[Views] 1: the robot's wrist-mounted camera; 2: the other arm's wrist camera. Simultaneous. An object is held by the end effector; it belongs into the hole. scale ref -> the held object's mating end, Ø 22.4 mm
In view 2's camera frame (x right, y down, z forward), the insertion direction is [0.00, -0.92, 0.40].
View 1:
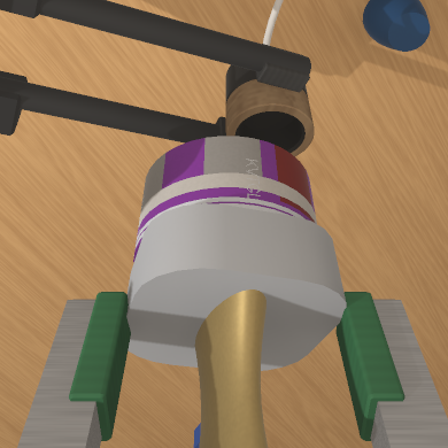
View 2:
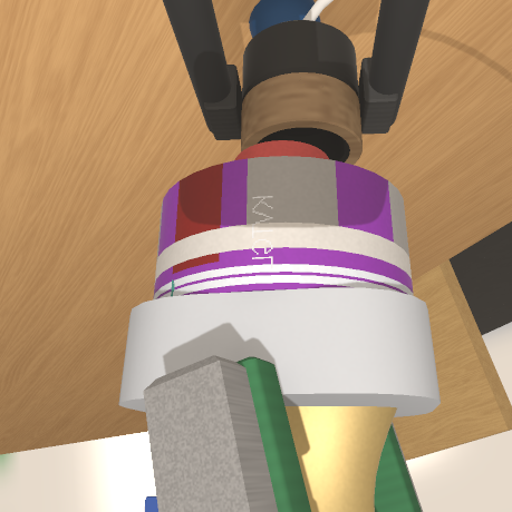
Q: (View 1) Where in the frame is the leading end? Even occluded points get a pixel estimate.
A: (226, 159)
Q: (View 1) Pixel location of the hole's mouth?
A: (270, 135)
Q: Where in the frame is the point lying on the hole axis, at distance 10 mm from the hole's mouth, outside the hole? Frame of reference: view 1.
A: (272, 158)
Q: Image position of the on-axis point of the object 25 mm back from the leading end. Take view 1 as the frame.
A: (227, 228)
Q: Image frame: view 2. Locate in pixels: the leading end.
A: (281, 165)
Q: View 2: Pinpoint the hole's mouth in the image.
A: (301, 154)
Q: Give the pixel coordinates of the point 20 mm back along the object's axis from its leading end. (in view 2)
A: (282, 249)
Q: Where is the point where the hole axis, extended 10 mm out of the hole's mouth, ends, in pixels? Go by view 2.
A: (302, 189)
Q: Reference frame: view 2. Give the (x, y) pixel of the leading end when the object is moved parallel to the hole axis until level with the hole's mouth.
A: (281, 122)
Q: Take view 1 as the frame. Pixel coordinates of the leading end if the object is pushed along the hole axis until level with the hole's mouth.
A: (226, 132)
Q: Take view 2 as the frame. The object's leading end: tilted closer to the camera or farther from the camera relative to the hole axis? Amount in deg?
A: 0°
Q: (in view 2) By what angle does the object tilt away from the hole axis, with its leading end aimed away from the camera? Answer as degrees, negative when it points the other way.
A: 0
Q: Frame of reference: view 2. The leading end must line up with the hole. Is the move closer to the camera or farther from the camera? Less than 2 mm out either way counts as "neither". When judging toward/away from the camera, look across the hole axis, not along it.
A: farther
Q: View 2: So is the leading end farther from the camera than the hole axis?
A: no
